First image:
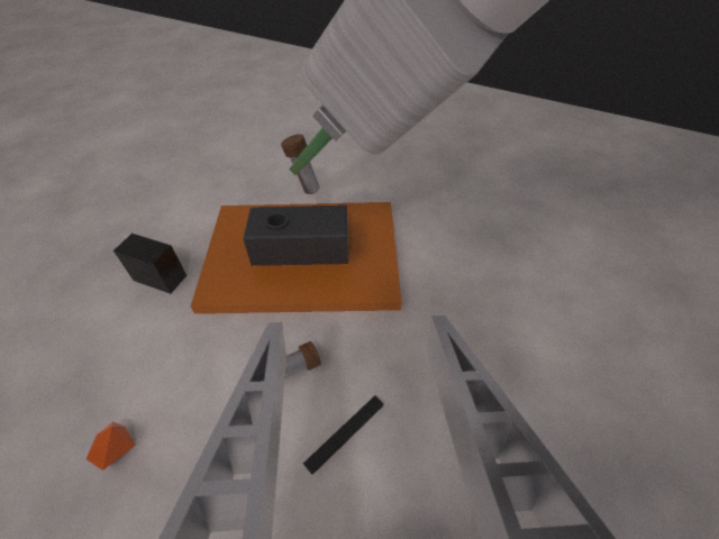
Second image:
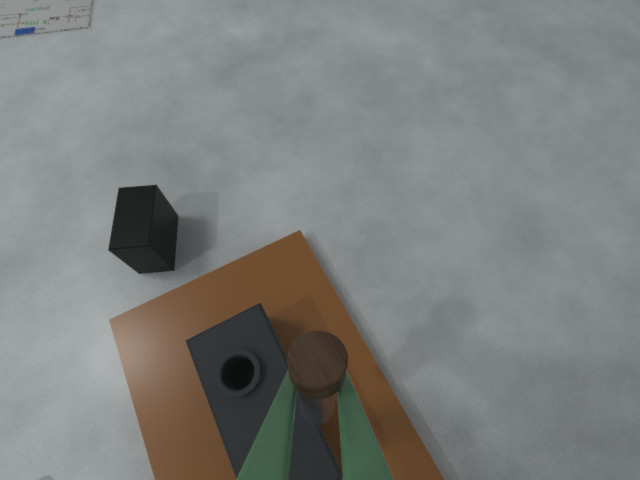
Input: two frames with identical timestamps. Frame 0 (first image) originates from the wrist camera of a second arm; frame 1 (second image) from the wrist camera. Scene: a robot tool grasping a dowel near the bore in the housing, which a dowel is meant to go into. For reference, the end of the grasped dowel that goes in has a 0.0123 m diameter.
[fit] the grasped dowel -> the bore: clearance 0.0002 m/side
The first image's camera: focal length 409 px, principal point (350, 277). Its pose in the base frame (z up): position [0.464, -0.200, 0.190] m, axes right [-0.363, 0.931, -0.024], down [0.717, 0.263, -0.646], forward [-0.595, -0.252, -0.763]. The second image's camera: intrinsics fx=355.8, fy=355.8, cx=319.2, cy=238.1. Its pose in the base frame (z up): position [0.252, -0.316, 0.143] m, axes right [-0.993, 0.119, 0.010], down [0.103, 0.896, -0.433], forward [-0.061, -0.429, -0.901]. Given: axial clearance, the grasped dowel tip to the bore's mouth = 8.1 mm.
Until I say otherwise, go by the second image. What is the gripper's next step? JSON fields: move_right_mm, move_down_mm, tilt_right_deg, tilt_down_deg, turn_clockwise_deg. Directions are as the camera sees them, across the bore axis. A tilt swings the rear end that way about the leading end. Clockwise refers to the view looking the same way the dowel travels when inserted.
{"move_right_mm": -30.7, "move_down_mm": -12.1, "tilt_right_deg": 0, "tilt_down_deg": 18, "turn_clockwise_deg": 0}
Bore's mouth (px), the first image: (276, 219)
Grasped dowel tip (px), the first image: (312, 190)
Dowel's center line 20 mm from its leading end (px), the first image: (302, 166)
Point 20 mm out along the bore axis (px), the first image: (271, 196)
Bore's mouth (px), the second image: (237, 372)
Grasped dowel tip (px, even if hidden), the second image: (316, 406)
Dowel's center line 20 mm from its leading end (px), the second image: (317, 384)
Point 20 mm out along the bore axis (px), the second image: (225, 366)
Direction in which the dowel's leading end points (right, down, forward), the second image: [-0.01, 0.69, 0.73]
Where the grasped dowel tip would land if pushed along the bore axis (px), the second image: (316, 407)
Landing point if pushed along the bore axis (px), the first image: (313, 199)

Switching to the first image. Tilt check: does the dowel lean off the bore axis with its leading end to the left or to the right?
Right

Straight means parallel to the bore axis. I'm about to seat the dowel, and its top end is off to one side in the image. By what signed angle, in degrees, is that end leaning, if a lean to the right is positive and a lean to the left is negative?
-14°
